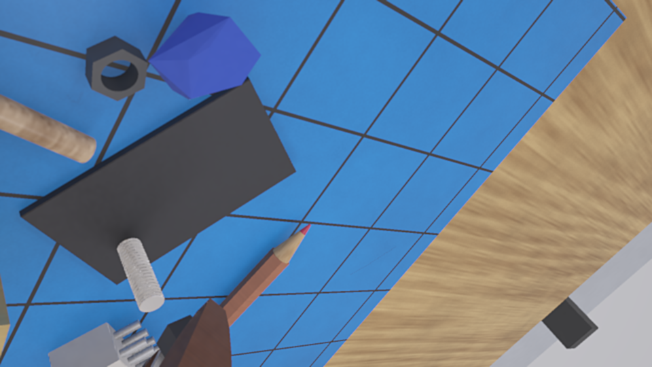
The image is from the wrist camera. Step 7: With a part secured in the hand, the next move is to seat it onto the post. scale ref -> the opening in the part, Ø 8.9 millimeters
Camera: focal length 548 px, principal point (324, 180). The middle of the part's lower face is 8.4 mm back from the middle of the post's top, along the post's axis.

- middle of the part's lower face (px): (178, 332)
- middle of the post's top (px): (152, 304)
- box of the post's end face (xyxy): [139, 295, 164, 312]
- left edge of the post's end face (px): (139, 309)
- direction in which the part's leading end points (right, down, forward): [-0.60, -0.54, 0.58]
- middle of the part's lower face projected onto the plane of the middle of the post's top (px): (169, 310)
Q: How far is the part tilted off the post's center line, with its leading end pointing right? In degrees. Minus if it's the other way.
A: -8
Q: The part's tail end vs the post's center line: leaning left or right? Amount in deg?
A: 8° right
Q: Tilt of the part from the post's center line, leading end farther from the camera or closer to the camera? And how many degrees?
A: 5° farther
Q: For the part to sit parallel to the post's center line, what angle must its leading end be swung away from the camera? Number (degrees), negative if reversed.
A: -5
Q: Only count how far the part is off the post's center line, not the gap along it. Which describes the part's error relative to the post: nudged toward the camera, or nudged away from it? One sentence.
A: It's nudged away from the camera.
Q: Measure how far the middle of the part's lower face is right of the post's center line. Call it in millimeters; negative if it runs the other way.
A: +4.0
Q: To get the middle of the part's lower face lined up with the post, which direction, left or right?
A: left
